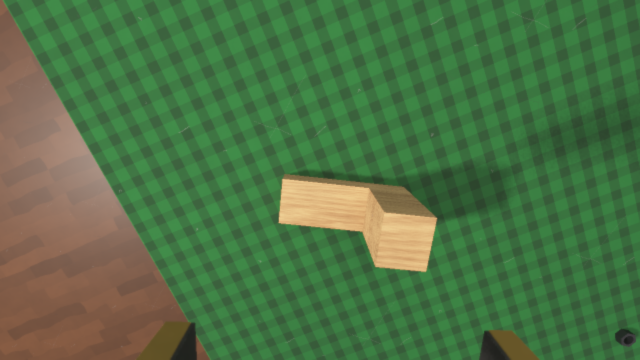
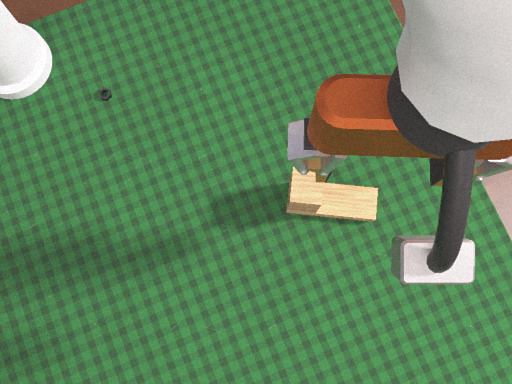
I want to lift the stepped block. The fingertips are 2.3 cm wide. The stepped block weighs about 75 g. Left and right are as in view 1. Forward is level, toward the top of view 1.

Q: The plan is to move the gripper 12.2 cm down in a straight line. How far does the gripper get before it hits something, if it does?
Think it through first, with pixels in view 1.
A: Path of the gripper's tip: (339, 359) to (325, 218)
Height above the table: 17.6 cm to 5.4 cm
After 10.3 cm, a finger hits the stepped block at (397, 214).
Answer: About 10.3 cm
